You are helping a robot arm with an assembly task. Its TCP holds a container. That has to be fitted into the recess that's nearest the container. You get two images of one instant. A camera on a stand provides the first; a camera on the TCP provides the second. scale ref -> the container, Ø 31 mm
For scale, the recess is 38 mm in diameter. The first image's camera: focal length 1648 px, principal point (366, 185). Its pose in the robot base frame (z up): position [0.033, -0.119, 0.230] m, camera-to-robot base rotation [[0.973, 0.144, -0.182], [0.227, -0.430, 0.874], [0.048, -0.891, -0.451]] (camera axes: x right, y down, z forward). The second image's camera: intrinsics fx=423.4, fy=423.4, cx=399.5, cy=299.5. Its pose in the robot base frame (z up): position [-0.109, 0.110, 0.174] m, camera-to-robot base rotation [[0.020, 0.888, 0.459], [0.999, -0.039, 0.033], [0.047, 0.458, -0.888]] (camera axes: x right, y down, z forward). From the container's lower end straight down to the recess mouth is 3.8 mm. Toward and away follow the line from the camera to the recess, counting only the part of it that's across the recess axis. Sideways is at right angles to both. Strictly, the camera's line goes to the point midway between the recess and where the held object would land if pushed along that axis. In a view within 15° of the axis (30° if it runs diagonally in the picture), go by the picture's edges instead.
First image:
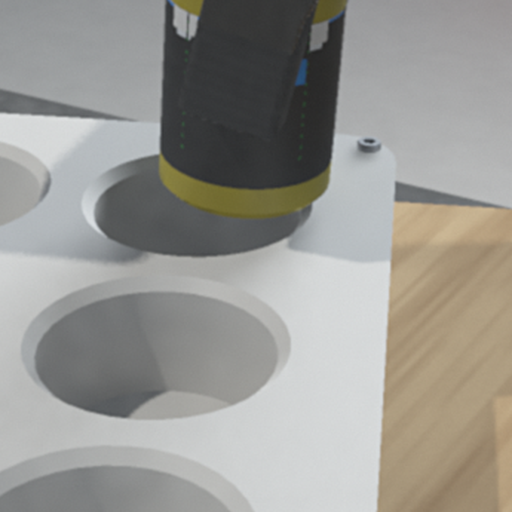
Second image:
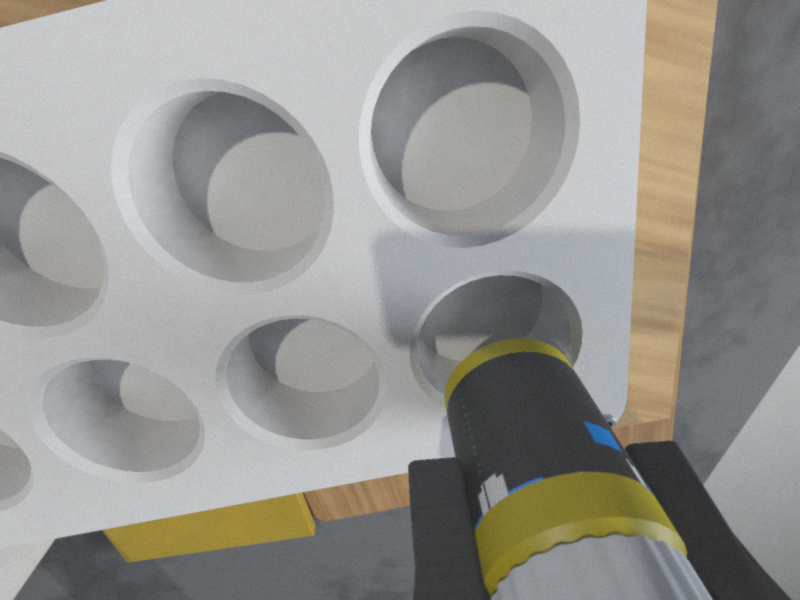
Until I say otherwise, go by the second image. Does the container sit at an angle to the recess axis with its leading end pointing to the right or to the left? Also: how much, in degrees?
1° right

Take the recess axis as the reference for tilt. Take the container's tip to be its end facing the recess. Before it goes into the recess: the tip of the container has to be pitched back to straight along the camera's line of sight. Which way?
Away from the lens

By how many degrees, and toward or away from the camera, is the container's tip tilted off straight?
2 degrees, toward the camera.

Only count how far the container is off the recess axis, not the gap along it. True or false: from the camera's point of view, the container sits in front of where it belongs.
False

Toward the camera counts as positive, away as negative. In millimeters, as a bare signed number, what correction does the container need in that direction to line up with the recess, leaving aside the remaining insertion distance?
8
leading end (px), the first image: (244, 183)
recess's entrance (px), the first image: (198, 200)
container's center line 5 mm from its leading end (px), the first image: (245, 158)
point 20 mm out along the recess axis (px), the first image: (198, 100)
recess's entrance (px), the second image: (495, 350)
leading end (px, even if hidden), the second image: (506, 386)
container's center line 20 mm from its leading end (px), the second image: (532, 452)
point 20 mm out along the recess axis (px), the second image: (520, 406)
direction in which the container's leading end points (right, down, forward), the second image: [-0.05, -0.50, 0.87]
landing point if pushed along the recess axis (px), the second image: (502, 376)
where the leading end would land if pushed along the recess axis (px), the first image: (243, 201)

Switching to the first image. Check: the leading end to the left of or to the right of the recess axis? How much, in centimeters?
0.8 cm right
